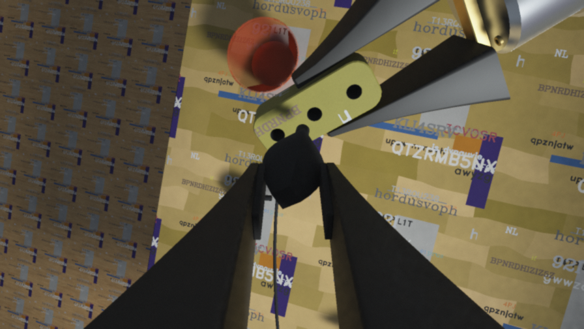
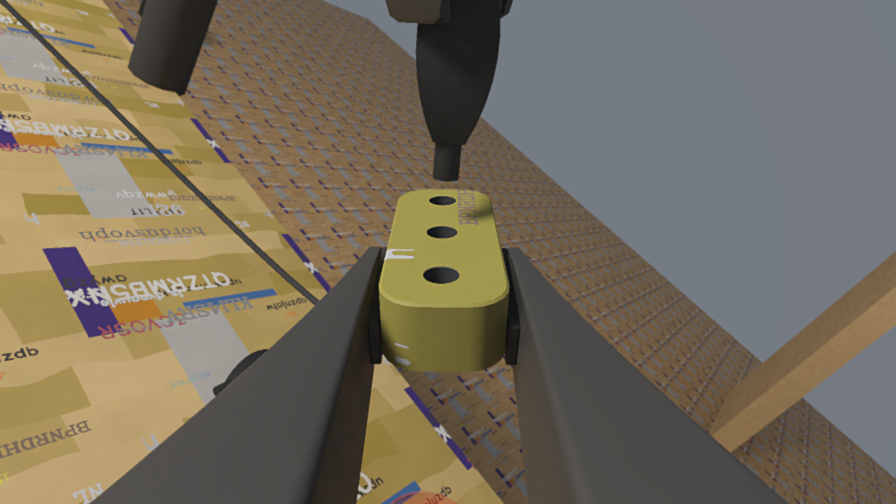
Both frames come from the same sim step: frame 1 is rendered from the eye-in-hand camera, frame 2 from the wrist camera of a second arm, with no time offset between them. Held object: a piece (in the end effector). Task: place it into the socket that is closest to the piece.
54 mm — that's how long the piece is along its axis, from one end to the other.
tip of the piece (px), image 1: (302, 129)
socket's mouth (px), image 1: (314, 114)
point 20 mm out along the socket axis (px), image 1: (316, 132)
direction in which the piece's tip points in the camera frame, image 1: [0.14, -0.53, 0.84]
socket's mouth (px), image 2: (441, 232)
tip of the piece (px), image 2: (445, 178)
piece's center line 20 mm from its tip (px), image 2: (452, 96)
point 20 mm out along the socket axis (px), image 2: (442, 153)
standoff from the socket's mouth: 12 mm
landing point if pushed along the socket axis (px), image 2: (445, 221)
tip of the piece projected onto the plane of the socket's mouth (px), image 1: (302, 119)
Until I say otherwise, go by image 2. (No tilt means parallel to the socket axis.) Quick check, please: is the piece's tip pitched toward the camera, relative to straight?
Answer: Yes
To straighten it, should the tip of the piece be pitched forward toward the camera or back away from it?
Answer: The tip should be pitched back away from the camera.
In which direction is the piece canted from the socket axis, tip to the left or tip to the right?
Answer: left
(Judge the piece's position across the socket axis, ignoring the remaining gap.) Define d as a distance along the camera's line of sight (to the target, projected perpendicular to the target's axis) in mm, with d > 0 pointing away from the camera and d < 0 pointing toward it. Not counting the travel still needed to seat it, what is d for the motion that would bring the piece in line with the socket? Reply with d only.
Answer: -7
